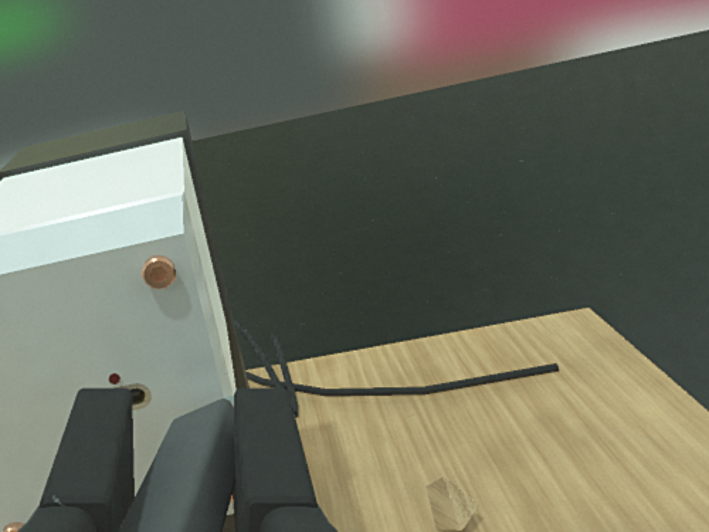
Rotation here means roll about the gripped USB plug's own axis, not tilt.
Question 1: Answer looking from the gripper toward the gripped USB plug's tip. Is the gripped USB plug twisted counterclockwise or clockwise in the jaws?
counterclockwise
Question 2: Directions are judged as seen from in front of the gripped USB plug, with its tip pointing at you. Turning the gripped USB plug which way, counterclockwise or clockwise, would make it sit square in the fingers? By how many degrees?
counterclockwise, 30°
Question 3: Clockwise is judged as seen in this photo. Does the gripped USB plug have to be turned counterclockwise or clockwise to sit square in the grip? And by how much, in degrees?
clockwise, 30°
